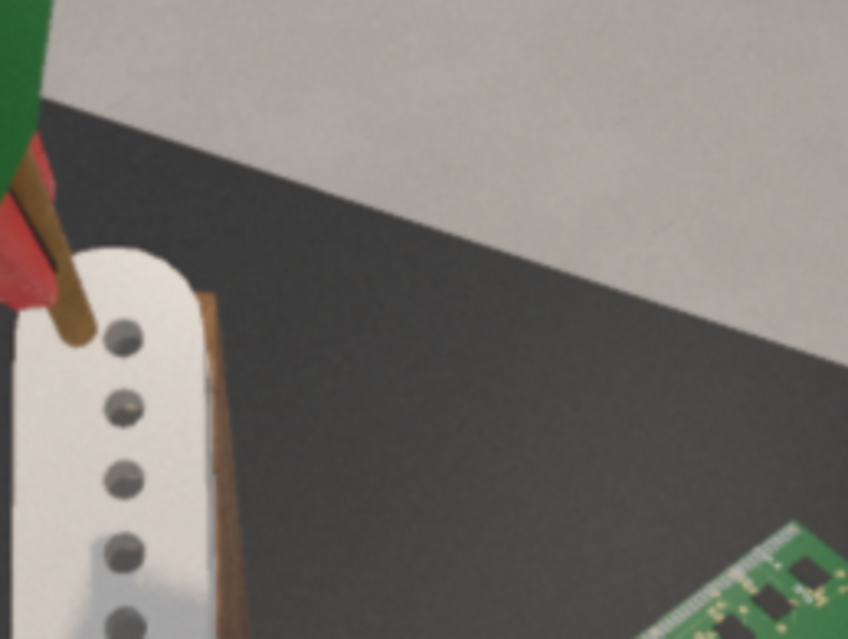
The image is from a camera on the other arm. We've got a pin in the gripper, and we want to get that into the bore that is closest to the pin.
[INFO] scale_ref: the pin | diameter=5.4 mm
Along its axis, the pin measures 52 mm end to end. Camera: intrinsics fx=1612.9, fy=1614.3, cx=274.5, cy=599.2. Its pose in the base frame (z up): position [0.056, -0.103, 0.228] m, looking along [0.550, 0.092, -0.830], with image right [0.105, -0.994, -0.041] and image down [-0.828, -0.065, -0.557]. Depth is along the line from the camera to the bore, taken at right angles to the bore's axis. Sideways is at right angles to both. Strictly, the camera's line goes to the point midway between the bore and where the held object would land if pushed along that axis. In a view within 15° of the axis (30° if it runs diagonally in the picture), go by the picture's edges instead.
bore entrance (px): (124, 408)
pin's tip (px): (77, 328)
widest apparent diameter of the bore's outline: 42 px
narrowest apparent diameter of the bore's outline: 39 px
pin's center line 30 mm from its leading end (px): (32, 221)
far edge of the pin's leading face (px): (71, 310)
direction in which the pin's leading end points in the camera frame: [0.05, 0.24, 0.97]
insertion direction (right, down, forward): [0.03, 0.24, 0.97]
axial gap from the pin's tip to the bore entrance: 31.2 mm
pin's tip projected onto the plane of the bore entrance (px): (109, 413)
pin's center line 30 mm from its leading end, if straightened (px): (37, 221)

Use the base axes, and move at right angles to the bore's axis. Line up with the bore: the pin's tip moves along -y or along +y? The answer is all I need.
-y

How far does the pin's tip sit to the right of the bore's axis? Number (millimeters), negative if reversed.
-2.3

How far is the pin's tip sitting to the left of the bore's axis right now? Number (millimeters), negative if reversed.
2.3

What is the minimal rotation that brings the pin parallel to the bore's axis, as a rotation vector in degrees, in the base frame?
[1, 0, 0]

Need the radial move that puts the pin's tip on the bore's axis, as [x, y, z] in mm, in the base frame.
[0.9, -2.1, 0.2]

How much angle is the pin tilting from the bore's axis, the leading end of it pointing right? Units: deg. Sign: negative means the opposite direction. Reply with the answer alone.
0.9
